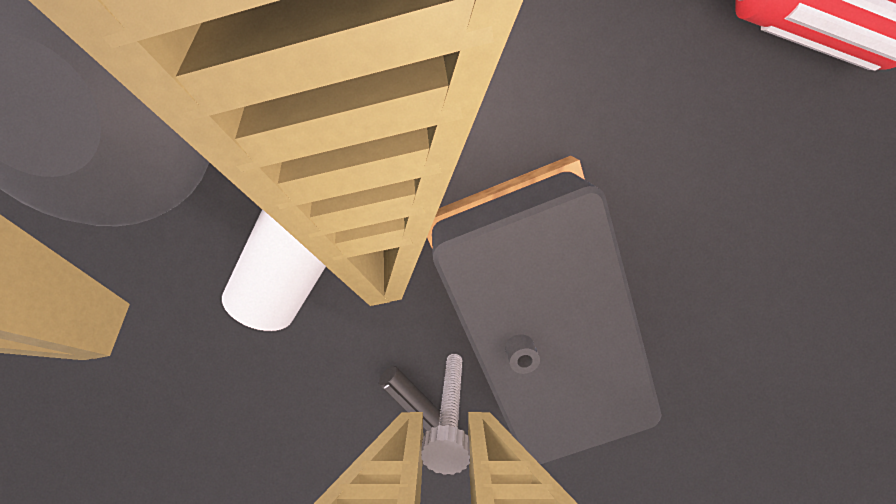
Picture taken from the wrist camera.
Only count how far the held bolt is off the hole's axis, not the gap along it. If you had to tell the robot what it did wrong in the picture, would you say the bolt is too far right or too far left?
I'd say it's too far left.
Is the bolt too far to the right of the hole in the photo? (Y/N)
N
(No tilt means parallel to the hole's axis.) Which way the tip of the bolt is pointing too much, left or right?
It points too much to the right.
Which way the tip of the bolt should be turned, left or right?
It should be turned to the left.
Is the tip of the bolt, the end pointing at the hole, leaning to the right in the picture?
Yes
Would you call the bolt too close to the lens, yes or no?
Yes
